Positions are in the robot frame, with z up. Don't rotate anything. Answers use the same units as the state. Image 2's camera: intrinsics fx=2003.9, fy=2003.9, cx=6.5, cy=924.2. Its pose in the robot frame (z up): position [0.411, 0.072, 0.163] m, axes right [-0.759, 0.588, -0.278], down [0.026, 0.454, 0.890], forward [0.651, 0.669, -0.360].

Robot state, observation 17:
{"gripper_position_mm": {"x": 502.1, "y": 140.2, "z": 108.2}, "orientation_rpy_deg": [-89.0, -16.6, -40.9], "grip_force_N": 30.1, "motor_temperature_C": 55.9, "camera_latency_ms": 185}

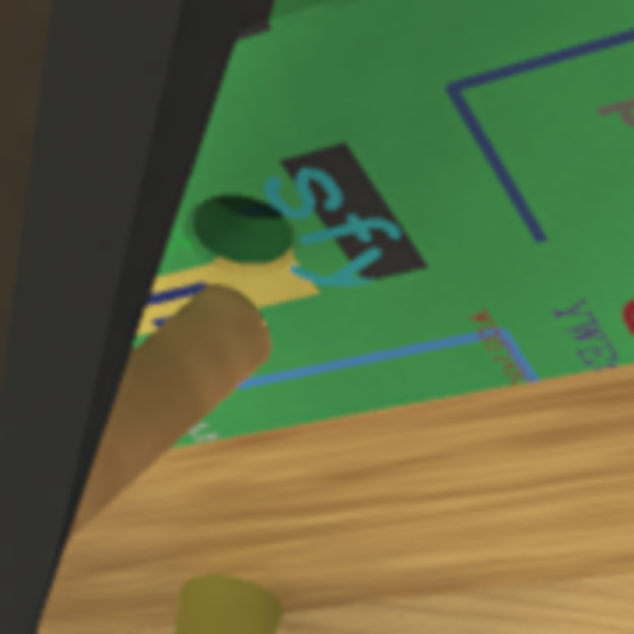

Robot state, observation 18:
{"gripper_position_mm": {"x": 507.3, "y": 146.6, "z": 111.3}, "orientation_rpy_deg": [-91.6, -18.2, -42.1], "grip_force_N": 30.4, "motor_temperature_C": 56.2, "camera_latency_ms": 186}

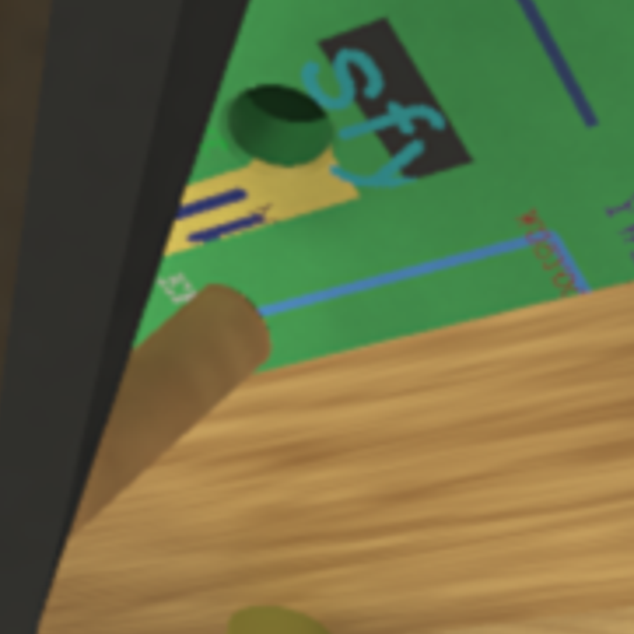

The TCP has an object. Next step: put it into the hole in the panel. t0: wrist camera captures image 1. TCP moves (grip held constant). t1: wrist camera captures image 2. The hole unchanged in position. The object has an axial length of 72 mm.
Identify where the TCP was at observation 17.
{"x": 502.1, "y": 140.2, "z": 108.2}
